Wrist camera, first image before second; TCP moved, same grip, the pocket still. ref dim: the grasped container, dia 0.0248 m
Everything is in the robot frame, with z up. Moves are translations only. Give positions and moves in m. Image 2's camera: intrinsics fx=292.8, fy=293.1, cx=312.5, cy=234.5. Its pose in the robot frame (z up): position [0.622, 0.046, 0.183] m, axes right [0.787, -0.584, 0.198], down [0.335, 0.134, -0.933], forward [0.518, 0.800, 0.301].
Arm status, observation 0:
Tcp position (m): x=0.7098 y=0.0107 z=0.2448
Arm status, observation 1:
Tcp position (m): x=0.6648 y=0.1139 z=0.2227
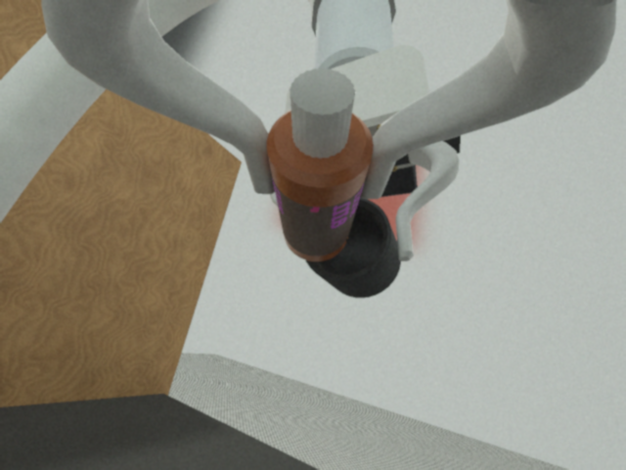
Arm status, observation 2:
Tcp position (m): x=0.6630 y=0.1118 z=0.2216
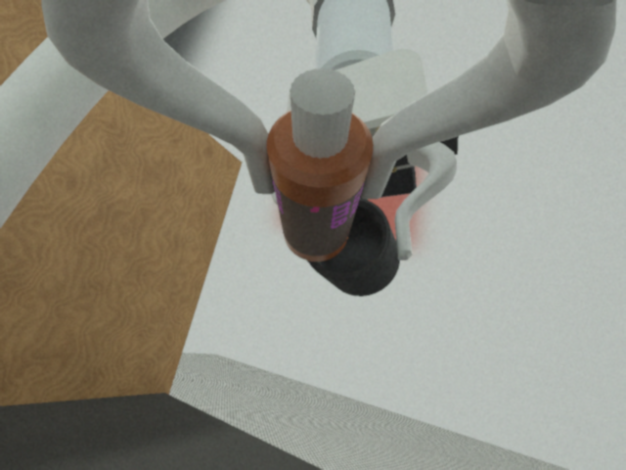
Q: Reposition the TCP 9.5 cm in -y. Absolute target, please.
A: x=0.6630 y=0.0168 z=0.2216
